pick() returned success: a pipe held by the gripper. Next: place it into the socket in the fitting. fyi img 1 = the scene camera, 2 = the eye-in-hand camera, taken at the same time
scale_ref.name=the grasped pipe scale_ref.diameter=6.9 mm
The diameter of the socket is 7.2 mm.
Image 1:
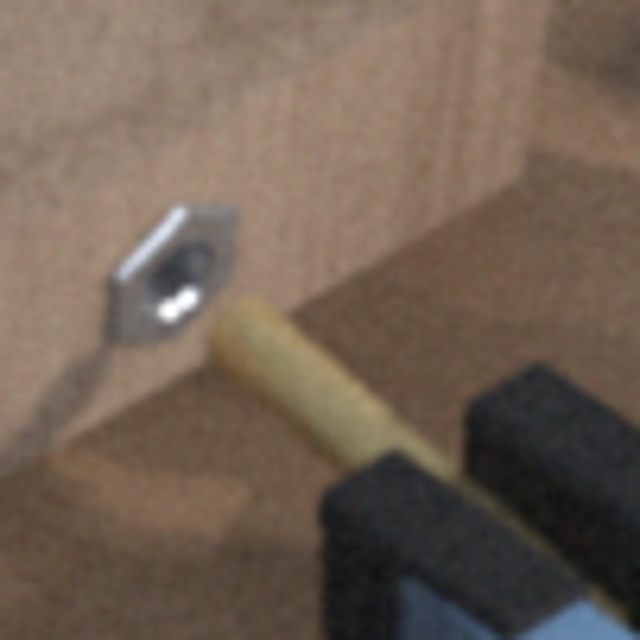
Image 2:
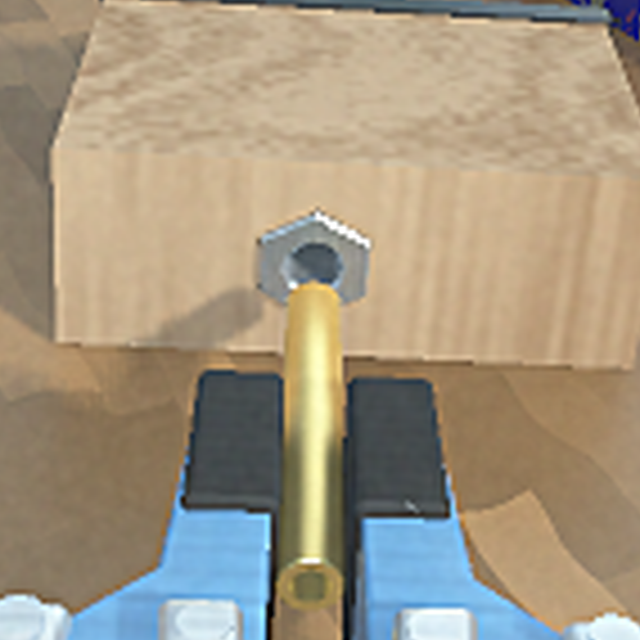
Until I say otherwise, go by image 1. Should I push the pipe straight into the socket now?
Yes. It's lined up and straight, so push it straight in.
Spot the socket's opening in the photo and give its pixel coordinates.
(178, 278)
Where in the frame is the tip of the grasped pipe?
(235, 329)
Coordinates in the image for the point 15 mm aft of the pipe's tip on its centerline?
(349, 428)
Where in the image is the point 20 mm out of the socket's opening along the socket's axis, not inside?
(328, 410)
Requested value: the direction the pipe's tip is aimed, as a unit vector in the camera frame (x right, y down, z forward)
[-0.61, -0.61, 0.51]
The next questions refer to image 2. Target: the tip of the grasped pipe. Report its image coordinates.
(313, 305)
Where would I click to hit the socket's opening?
(314, 269)
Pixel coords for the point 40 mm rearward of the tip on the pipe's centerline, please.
(310, 542)
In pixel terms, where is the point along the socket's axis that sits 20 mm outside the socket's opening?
(312, 366)
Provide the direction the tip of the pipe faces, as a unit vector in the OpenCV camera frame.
[-0.02, -0.43, 0.90]
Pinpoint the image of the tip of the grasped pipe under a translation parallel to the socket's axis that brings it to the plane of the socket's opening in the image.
(314, 270)
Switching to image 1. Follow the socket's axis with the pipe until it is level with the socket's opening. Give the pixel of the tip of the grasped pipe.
(178, 279)
